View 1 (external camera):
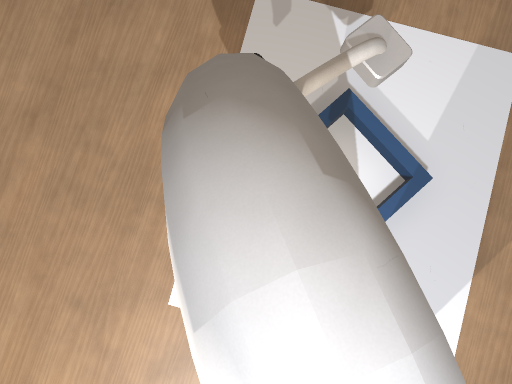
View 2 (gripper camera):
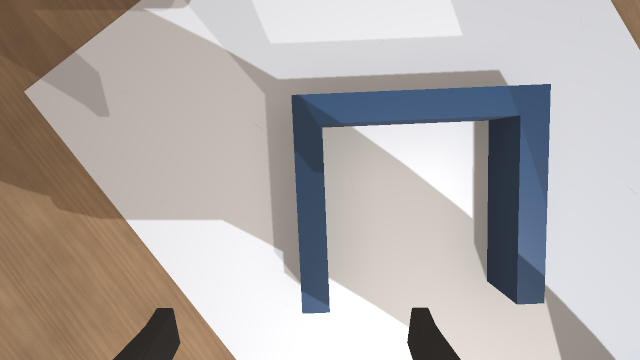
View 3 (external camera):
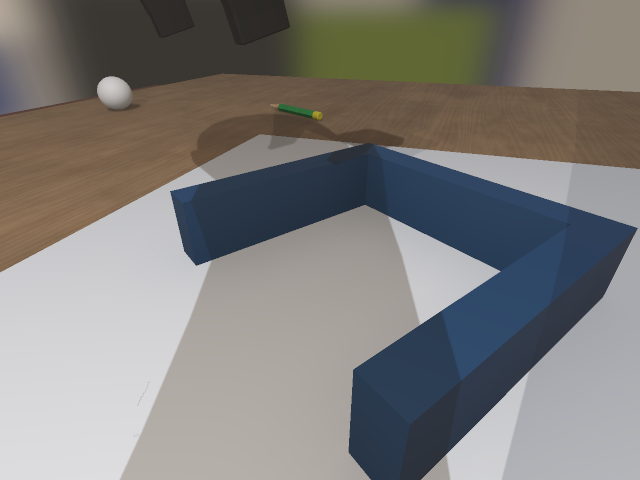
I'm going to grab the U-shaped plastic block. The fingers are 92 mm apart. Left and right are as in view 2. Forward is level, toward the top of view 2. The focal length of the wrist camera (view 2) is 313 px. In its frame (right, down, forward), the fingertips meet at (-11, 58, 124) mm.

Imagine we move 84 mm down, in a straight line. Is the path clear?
Yes

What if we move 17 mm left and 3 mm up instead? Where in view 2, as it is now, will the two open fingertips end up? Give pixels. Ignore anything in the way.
(131, 329) and (368, 329)

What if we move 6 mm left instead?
(162, 325) and (394, 325)

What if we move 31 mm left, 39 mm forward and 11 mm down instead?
(111, 222) and (330, 221)

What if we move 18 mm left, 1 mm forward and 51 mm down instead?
(185, 273) and (350, 273)
